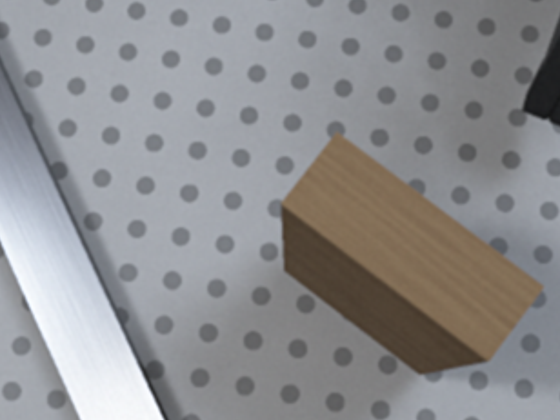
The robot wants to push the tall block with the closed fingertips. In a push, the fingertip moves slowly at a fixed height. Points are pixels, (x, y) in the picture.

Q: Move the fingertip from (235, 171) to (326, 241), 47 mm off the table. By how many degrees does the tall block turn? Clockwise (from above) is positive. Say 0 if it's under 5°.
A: 0
